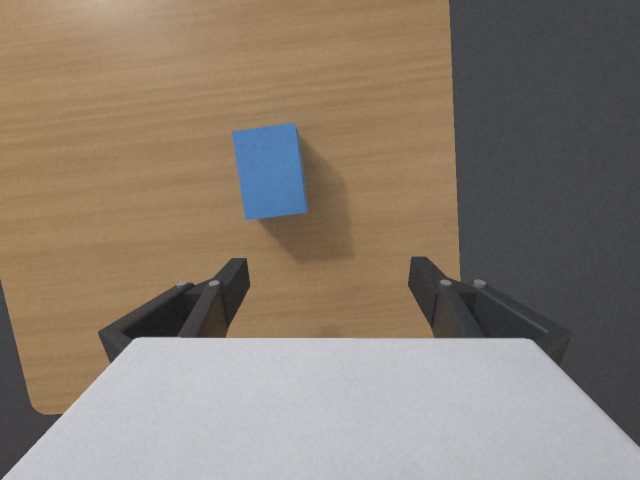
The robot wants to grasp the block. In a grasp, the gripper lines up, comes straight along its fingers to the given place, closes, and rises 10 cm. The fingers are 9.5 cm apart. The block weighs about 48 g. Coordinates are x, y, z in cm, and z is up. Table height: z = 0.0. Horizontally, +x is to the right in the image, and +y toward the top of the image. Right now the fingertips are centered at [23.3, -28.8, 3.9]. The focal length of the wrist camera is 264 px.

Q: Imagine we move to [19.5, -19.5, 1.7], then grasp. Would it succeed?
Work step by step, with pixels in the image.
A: Open fingertips: [195, 122] and [343, 119]
Their height above the table: 1.7 cm
Way in: clear.
The fingers overlap it by 1.1 cm from their tips.
Width at the pads: 3.9 cm
Once gripped, the pads press on it head-on.
Weight: about 48 g
Center of mass: [273, 175]
The pads can hold that.
Answer: Yes

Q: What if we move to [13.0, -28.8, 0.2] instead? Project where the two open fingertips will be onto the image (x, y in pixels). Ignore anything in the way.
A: [125, 259] and [252, 259]
